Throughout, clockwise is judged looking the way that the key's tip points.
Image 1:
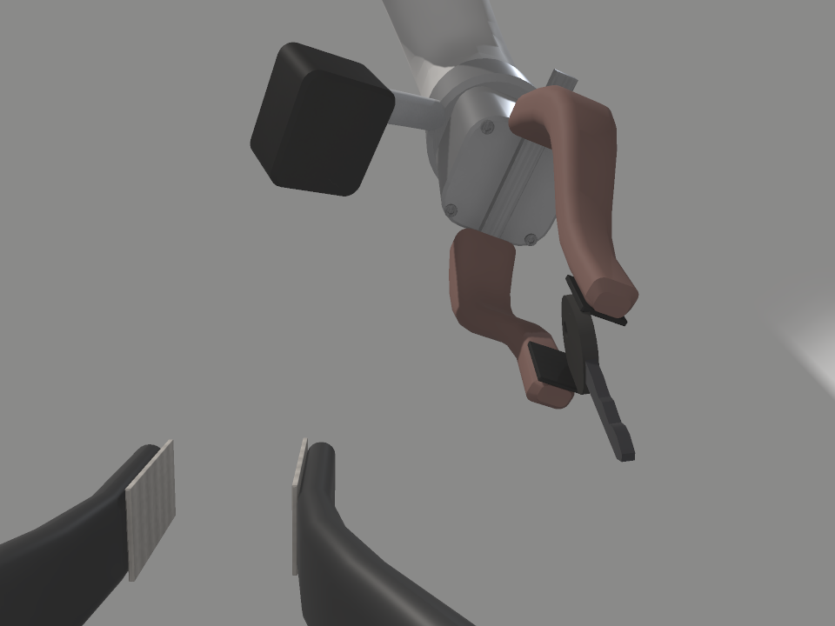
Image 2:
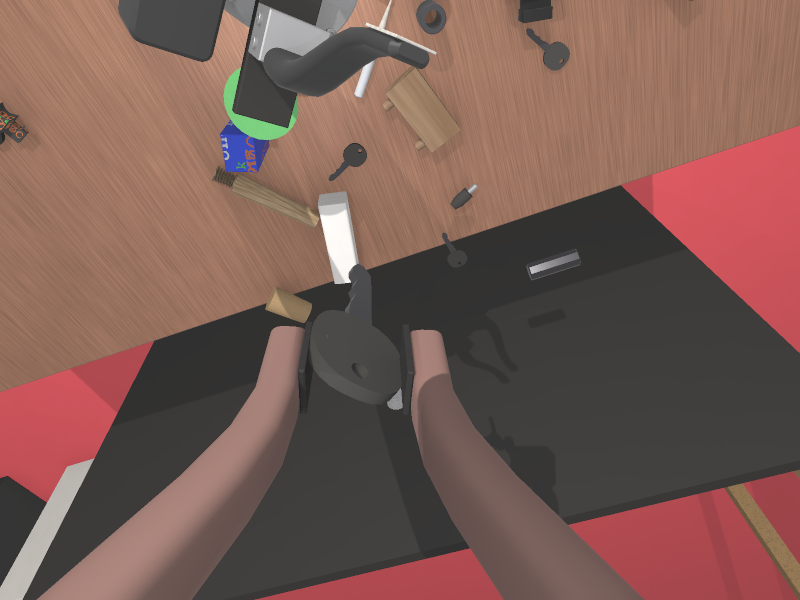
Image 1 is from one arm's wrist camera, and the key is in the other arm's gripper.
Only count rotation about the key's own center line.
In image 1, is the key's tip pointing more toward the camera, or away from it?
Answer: toward
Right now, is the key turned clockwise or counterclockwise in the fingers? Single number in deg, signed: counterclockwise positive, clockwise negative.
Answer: -31
